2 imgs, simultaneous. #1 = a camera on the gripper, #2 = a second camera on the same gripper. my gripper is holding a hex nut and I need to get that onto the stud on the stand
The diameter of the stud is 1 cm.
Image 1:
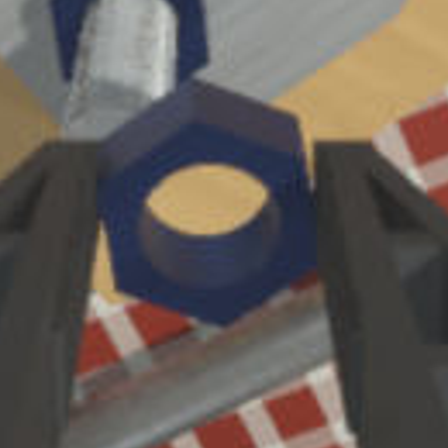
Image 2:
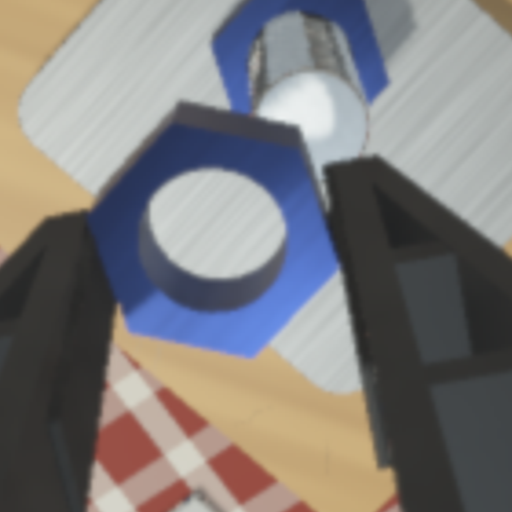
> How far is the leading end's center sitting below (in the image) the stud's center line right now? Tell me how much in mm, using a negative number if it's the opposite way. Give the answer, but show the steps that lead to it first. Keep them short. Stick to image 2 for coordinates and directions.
Leading end at (219, 211), stud at (311, 127)
Gap along the axis ≈ 9.2 mm
Pushed straight on, it lands at (221, 183)
Its miss has a component of 56.4 px toward the bottom of the picture
Scale that way ≈ 11.94 px/mm
Offset = 56.4 / 11.94 = 4.7 mm
=> 4.7
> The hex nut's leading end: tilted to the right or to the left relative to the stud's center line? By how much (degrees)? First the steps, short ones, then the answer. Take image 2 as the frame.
Leading end at (219, 211)
10 mm back along its center line: (211, 248)
If it were straight, that would be at (216, 247)
The difference has a component of 4.6 px to the left
At about 14.18 px/mm, that's 4.6 / 14.18 = 0.3 mm
Its tail end leans asin(0.3 / 10) = 2° that way, so its leading end points to the right
=> 2° right
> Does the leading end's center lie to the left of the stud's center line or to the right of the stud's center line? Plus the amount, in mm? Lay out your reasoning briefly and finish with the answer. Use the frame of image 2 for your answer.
Leading end at (219, 211), stud at (311, 127)
Gap along the axis ≈ 9.2 mm
Pushed straight on, it lands at (221, 183)
Its miss has a component of 89.4 px to the left
Scale that way ≈ 12.24 px/mm
Offset = 89.4 / 12.24 = 7.3 mm
=> 7.3 mm left
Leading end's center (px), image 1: (205, 177)
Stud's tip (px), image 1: (113, 162)
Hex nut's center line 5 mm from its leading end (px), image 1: (207, 206)
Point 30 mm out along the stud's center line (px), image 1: (90, 353)
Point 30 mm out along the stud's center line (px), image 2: (327, 223)
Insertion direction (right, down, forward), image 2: [0.02, -0.24, 0.97]
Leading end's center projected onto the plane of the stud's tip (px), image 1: (205, 129)
